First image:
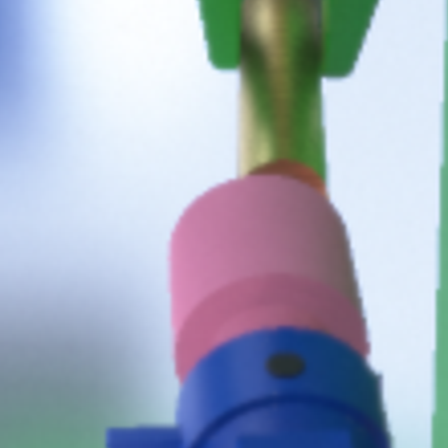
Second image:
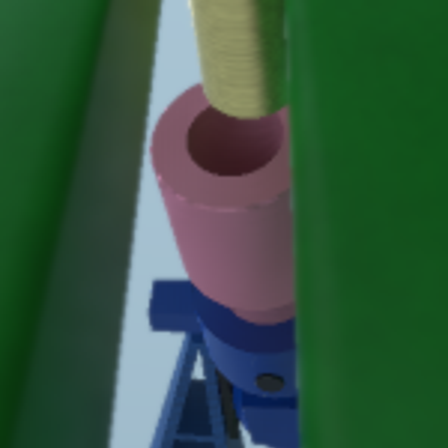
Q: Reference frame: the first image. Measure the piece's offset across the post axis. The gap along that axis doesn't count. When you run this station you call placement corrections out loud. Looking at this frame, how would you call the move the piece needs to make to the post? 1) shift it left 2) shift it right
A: 2

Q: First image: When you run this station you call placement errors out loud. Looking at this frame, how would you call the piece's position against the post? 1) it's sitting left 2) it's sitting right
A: 1

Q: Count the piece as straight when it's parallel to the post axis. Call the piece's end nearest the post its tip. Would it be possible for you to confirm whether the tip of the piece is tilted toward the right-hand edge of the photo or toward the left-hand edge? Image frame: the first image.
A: It is tilted toward the left-hand edge.

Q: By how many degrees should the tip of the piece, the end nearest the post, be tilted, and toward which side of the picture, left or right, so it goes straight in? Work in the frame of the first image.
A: 4.0° to the right

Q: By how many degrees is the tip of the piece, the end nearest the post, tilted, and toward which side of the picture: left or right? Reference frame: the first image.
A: 4.0° to the left
